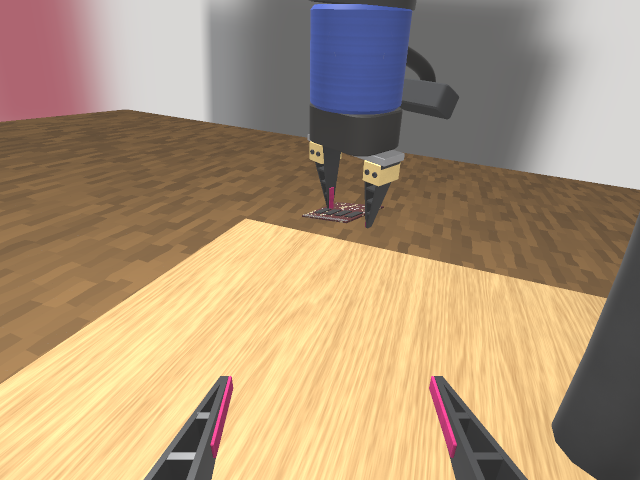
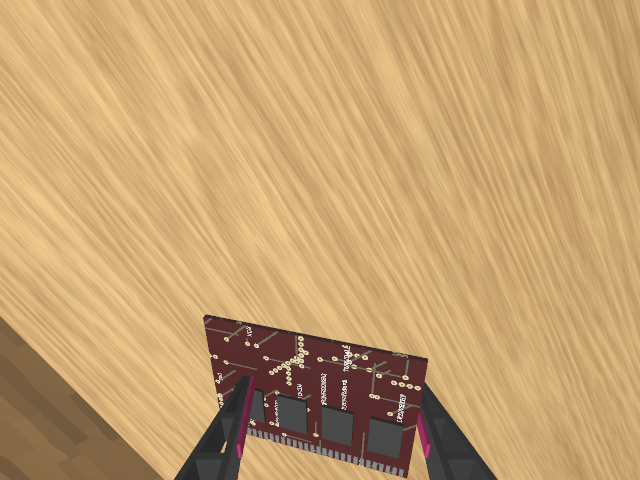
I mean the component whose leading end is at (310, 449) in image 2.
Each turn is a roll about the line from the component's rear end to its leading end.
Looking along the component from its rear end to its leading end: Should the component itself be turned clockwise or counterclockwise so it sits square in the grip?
counterclockwise
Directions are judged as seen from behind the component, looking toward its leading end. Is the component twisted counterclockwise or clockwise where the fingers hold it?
clockwise
